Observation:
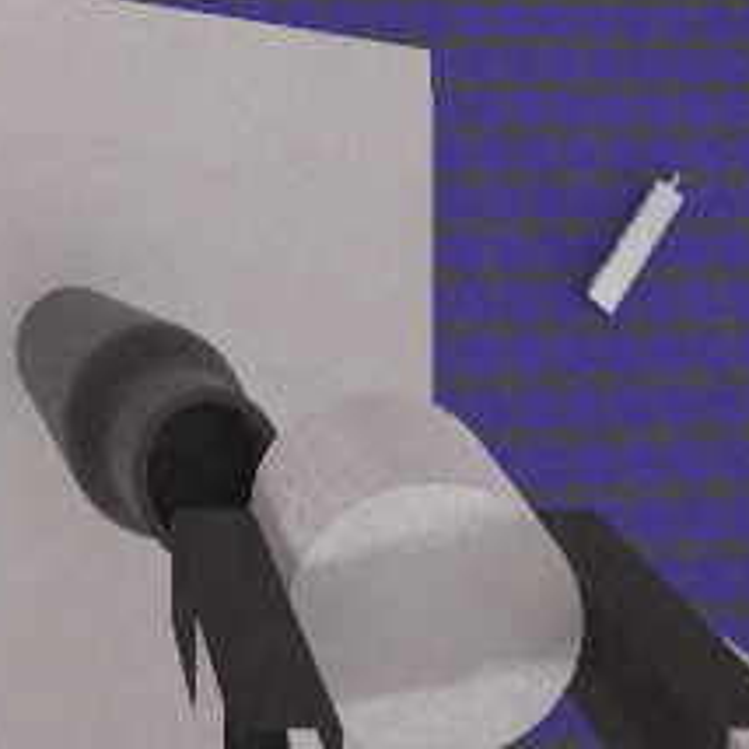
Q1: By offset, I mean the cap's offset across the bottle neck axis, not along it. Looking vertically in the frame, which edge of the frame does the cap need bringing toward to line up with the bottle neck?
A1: The top edge

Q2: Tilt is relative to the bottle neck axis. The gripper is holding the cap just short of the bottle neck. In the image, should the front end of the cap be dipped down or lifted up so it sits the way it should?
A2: down

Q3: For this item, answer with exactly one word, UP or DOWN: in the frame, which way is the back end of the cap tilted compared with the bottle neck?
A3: DOWN

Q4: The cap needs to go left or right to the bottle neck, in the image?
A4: Left

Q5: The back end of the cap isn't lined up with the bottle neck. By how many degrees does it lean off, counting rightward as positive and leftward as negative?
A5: -6°
